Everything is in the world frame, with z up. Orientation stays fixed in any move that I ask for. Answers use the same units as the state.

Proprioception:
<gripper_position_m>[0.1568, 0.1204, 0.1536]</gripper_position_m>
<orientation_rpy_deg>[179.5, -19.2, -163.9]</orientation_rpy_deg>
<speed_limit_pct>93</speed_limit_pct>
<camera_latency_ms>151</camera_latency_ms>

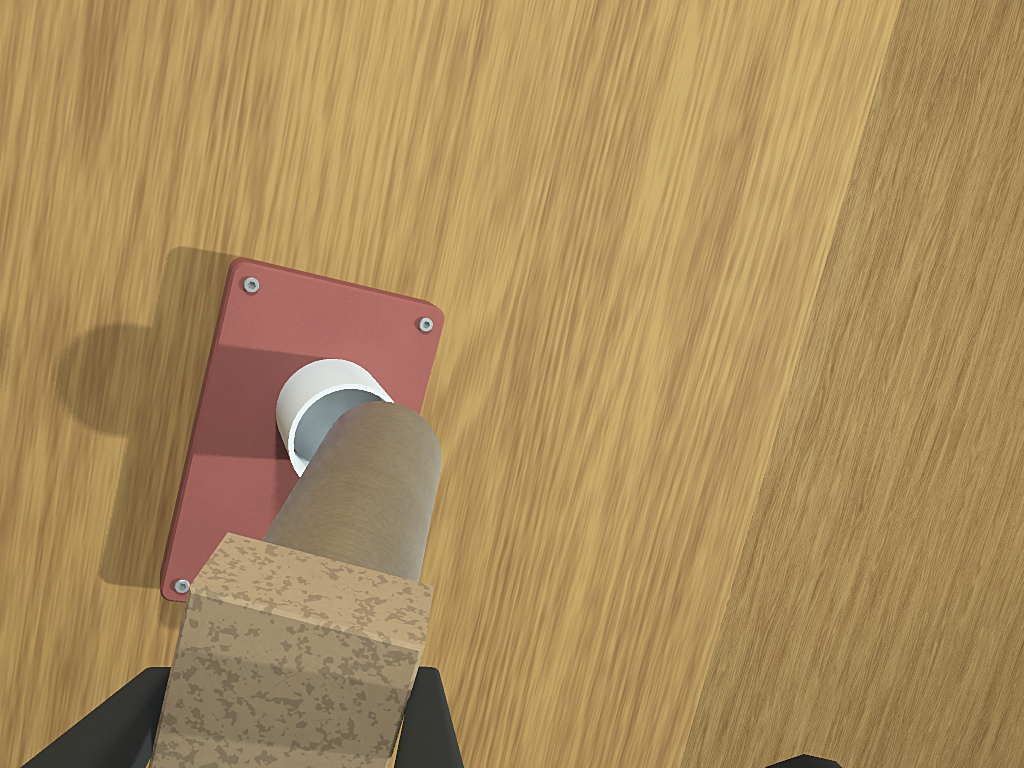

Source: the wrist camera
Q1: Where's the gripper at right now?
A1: [0.1568, 0.1204, 0.1536]
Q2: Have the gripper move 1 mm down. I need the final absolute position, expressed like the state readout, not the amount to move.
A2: [0.1568, 0.1204, 0.1526]
